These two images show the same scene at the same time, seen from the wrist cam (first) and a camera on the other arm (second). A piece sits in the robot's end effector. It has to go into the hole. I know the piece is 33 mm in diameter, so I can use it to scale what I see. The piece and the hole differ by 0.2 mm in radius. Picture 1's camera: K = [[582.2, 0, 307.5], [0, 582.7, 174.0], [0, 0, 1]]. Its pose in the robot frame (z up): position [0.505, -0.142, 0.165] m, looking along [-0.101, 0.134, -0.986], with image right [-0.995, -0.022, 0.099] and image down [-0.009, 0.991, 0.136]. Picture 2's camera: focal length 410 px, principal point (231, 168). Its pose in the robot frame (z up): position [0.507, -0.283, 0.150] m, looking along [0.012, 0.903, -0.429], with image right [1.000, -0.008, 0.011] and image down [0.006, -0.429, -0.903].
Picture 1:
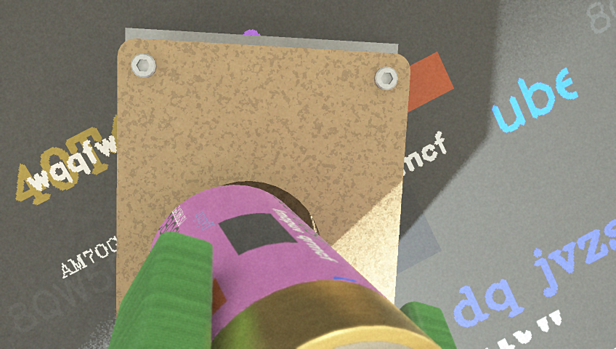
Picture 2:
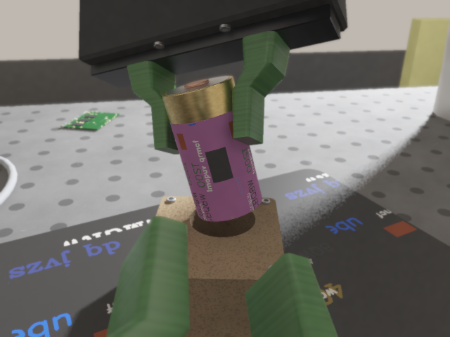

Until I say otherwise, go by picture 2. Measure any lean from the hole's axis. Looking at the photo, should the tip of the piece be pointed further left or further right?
It should be pointed further left.

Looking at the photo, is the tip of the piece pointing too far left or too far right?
It's pointing too far right.

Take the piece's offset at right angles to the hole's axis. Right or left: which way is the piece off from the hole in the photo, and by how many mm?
Right, 3.7 mm

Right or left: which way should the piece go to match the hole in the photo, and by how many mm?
Left, 3.7 mm

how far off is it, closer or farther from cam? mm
closer, 1.1 mm

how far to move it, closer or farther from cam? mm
farther, 1.1 mm

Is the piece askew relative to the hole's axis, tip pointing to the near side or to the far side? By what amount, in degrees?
6° to the near side
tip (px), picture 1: (229, 261)
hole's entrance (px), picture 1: (247, 255)
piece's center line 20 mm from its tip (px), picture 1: (254, 303)
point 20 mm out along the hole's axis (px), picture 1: (247, 284)
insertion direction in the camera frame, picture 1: [-0.10, -0.14, 0.99]
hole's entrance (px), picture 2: (222, 218)
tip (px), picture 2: (230, 205)
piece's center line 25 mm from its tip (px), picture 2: (217, 159)
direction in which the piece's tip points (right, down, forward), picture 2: [0.24, 0.92, 0.32]
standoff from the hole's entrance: 8.1 mm
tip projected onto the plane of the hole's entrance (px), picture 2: (229, 219)
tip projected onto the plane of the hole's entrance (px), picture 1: (230, 250)

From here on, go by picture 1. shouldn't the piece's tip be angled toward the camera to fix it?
no

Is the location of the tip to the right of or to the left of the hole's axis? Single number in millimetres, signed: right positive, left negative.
-3.8
